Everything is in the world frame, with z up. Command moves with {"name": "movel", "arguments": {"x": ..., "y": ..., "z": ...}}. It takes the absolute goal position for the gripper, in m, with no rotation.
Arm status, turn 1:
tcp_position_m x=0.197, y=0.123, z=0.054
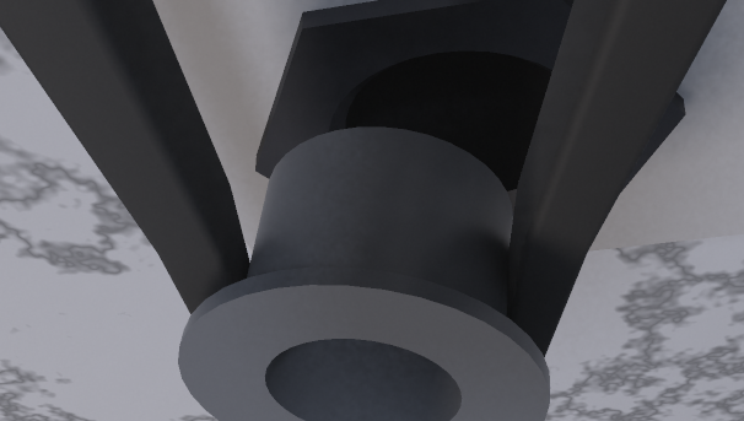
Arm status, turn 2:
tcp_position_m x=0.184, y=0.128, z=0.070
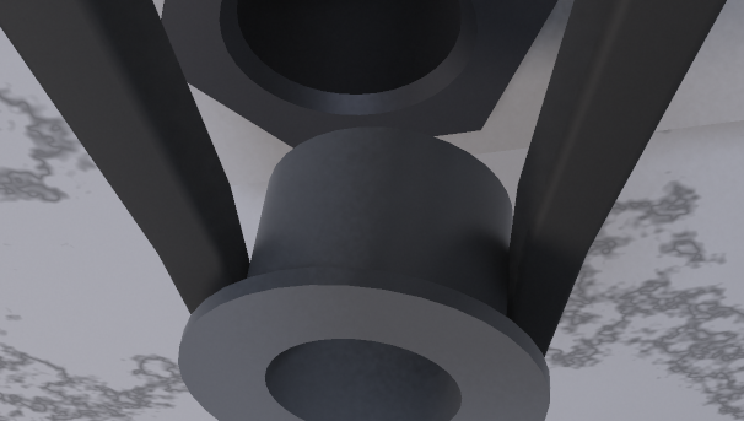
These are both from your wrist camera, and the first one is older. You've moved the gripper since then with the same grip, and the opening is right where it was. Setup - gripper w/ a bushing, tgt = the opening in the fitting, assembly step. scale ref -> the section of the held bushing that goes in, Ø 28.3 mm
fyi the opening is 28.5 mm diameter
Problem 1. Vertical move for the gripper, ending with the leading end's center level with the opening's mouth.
{"name": "movel", "arguments": {"x": 0.184, "y": 0.128, "z": 0.043}}
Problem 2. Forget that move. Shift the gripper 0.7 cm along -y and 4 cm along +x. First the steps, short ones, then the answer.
Now at x=0.184, y=0.128, z=0.070
Move by x=0.040, y=-0.007, z=0.000
x: 0.184 + 0.040 = 0.224
y: 0.128 - 0.007 = 0.121
z: 0.070 + 0.000 = 0.070
So: {"name": "movel", "arguments": {"x": 0.224, "y": 0.121, "z": 0.070}}
